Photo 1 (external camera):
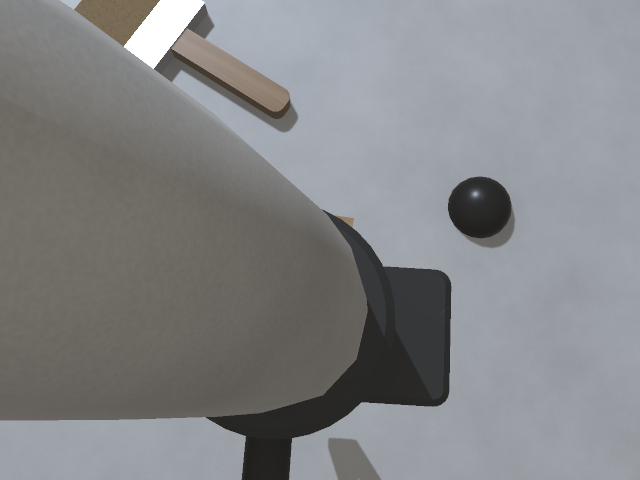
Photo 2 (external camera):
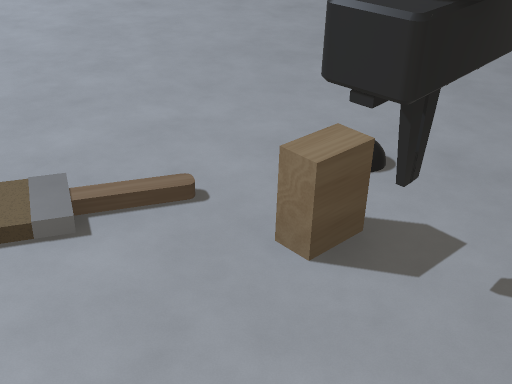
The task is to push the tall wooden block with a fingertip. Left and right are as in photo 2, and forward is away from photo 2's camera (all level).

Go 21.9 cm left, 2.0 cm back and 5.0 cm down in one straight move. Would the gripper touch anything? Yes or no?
No
